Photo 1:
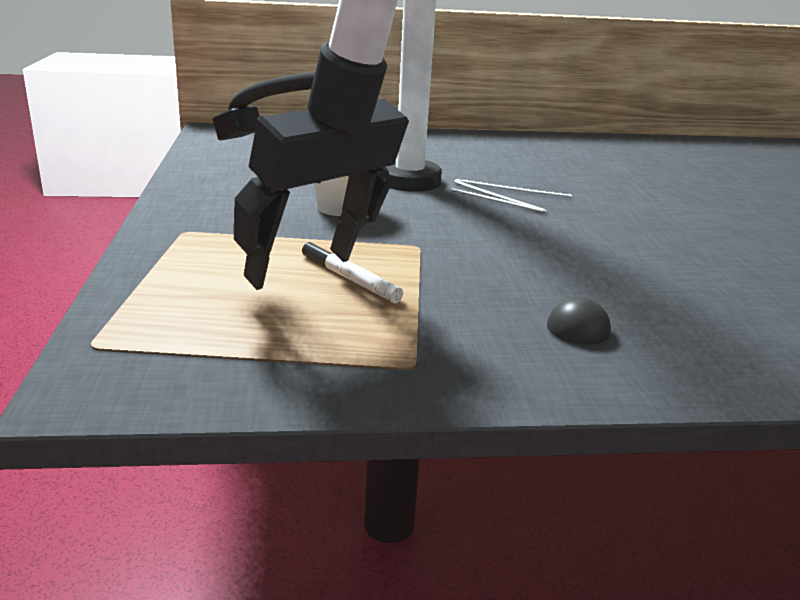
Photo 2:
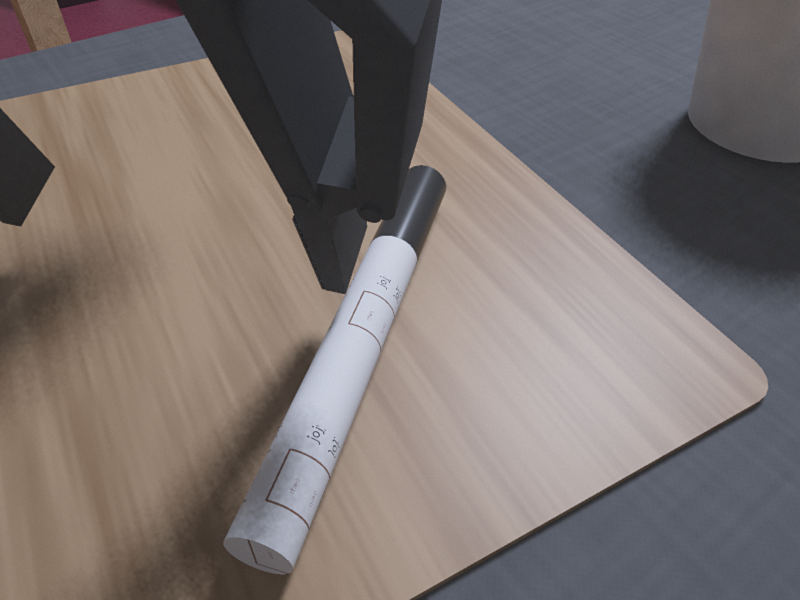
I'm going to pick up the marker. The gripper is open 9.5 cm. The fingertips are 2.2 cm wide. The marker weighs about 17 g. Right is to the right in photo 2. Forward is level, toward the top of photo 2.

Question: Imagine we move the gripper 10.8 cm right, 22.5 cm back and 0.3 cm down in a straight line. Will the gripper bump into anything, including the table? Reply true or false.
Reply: false
